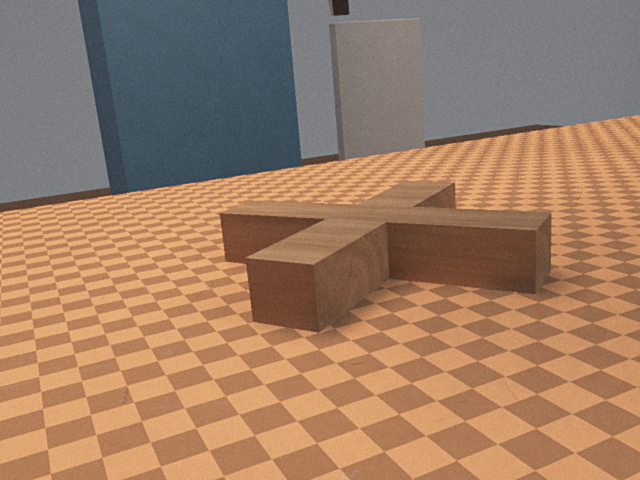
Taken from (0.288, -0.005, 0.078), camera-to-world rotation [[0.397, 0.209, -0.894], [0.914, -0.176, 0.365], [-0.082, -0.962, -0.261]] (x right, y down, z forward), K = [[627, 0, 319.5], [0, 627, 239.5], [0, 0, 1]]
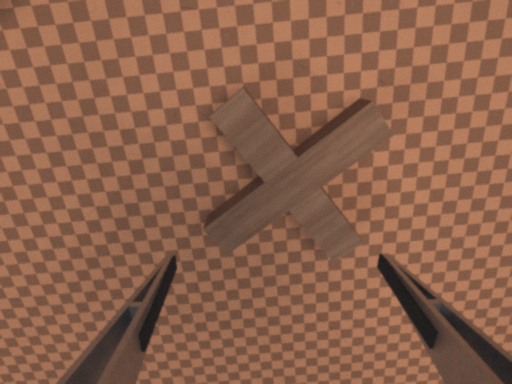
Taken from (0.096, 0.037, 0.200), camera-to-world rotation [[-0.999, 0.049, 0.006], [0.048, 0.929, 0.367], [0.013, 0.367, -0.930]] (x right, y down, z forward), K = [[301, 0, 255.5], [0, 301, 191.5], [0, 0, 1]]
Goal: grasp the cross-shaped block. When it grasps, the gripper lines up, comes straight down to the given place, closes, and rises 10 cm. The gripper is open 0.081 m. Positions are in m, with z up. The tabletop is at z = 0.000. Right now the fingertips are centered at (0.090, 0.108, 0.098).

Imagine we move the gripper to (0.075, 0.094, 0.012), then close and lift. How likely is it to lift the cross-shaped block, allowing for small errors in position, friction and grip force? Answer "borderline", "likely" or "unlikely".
borderline

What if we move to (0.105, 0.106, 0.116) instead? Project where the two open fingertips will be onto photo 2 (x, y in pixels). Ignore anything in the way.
(119, 290) and (355, 288)

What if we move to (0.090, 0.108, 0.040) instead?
(199, 203) and (339, 202)

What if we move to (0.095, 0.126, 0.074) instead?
(182, 264) and (345, 263)

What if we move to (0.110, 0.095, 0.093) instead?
(123, 229) and (325, 228)

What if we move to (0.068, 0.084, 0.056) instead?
(231, 169) and (393, 169)

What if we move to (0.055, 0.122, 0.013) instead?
(259, 203) and (378, 202)

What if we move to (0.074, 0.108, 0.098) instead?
(216, 259) and (417, 258)

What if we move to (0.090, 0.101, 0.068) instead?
(188, 212) and (355, 211)
